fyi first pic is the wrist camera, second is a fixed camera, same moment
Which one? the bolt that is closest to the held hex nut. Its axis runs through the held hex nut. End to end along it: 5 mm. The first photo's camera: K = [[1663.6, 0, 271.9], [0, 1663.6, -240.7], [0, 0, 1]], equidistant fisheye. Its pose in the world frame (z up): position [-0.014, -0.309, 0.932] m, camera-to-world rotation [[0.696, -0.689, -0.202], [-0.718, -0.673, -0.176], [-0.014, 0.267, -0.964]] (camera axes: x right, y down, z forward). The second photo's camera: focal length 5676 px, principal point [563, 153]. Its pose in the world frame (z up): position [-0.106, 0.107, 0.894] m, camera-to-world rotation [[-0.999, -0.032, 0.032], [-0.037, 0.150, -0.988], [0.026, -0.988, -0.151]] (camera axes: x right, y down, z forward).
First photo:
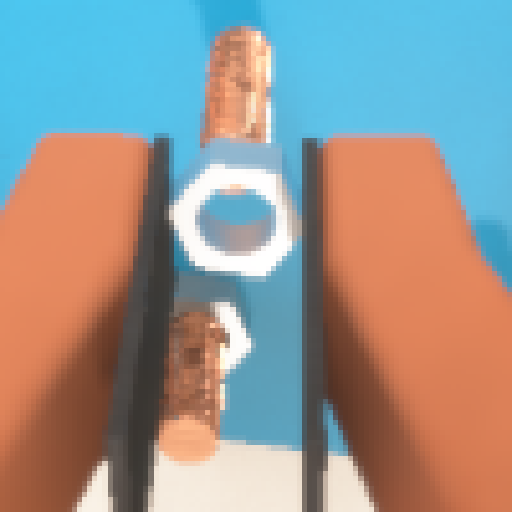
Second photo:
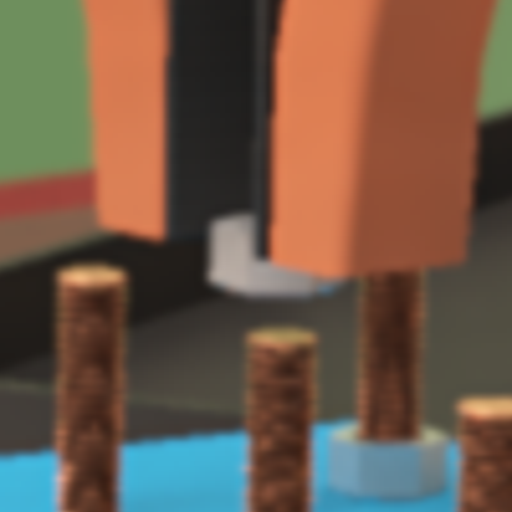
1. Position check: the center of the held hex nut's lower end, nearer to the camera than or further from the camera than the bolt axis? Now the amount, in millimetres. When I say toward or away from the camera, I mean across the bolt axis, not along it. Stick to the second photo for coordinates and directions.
0.6 mm further
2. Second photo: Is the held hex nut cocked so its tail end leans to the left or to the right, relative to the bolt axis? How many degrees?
0°
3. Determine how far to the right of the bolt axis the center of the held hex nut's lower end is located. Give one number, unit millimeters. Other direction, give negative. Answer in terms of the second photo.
-0.4
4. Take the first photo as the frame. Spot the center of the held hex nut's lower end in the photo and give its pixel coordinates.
[239, 190]
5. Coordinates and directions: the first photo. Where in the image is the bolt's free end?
[232, 164]
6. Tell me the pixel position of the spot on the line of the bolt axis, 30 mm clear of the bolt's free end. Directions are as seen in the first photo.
[216, 373]
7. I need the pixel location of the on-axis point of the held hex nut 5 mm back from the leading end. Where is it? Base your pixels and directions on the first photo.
[237, 220]
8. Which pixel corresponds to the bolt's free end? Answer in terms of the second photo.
[282, 336]
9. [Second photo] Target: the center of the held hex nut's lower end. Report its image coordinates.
[278, 284]
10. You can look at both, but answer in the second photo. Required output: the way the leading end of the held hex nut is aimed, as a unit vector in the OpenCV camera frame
[-0.02, 0.99, 0.15]
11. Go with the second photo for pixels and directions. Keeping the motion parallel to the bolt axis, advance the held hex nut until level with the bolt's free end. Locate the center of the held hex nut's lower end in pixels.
[277, 334]
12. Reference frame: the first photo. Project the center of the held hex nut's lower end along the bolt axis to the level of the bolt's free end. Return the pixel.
[240, 165]
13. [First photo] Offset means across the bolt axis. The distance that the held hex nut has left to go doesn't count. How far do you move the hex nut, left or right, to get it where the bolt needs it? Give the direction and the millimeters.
0.7 mm left
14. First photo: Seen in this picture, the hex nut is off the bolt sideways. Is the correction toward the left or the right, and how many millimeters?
Toward the left, 0.7 mm
